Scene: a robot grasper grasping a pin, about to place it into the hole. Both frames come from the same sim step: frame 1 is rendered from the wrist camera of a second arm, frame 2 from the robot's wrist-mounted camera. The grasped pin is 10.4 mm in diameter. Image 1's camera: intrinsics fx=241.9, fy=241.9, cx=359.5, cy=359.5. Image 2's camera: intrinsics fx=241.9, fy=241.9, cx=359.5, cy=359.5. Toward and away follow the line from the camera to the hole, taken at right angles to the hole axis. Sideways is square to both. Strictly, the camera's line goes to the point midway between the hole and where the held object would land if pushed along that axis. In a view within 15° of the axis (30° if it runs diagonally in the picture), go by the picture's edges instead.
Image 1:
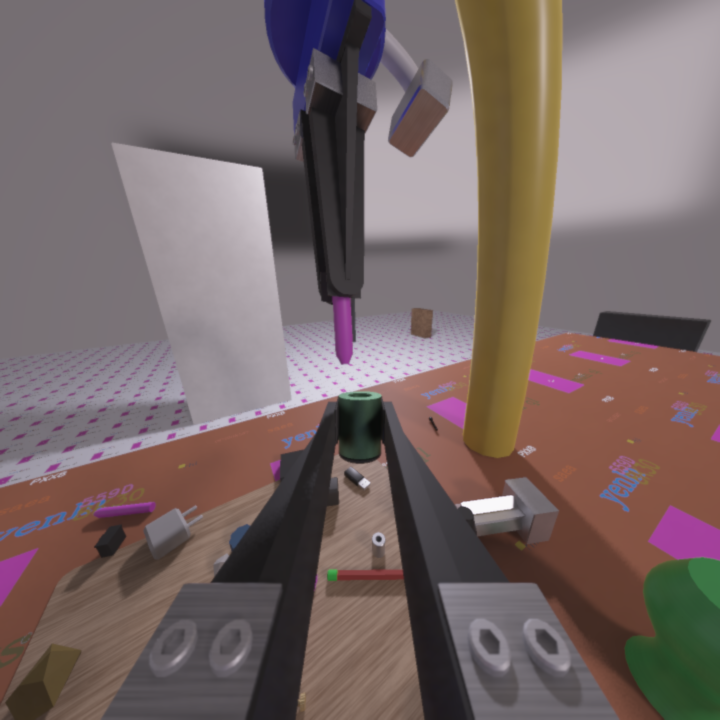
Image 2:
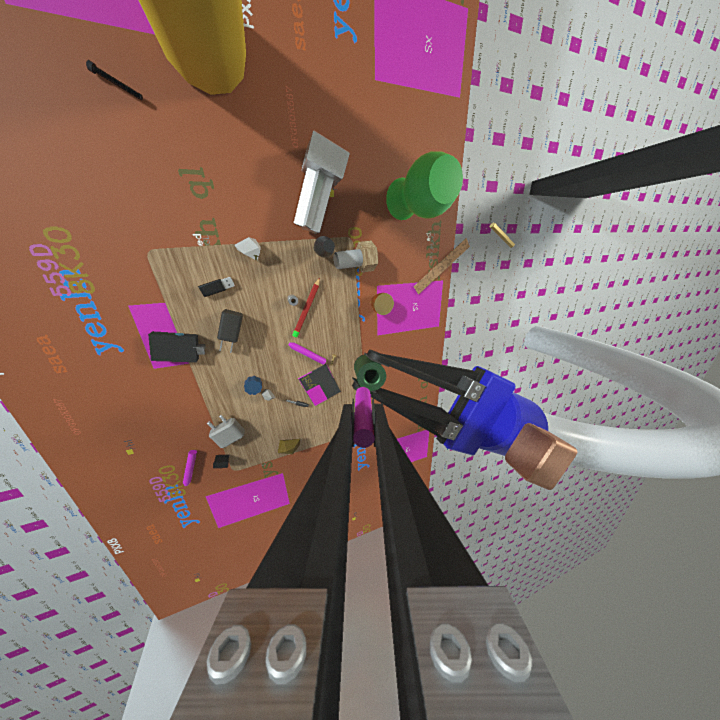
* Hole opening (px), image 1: (359, 395)
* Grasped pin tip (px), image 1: (344, 364)
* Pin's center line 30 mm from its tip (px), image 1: (342, 313)
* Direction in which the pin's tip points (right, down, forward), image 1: [0.06, 1.00, -0.05]
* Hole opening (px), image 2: (371, 376)
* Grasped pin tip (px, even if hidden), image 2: (362, 390)
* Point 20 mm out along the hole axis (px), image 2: (376, 385)
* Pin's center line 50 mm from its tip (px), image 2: (363, 424)
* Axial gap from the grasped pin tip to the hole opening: 16.6 mm
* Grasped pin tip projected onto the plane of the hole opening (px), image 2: (360, 383)
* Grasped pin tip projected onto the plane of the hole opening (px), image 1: (345, 393)

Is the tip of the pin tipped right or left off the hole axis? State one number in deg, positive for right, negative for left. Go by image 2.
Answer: +6

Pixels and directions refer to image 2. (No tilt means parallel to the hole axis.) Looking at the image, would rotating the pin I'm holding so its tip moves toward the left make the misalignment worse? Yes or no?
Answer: No

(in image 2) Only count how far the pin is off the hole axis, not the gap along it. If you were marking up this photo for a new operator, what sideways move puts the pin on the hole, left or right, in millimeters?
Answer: Right, 10.6 mm

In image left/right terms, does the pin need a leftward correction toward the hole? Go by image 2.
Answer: No

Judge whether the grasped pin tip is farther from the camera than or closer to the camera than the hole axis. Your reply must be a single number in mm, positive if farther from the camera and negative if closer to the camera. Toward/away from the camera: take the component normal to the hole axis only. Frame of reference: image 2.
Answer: +1.3

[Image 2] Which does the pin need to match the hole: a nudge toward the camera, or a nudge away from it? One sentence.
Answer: It needs a nudge toward the camera.

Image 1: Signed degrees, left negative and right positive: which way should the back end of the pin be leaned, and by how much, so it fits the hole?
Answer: +3°
